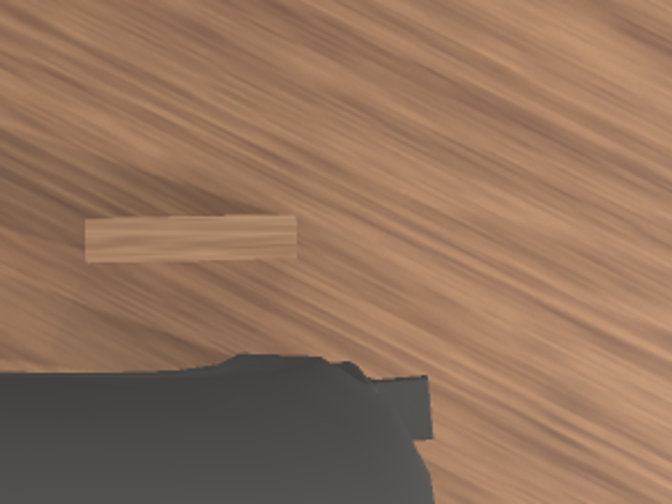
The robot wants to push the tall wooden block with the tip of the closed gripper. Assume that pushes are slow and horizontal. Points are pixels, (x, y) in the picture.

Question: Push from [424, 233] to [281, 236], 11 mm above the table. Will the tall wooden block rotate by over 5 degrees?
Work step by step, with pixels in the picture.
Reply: In the picture, it goes mostly left.
The center of mass is at [196, 238].
The push's line passes through the center of mass.
Pushing left, through the center of mass, slides it with almost no turn.
Answer: No.
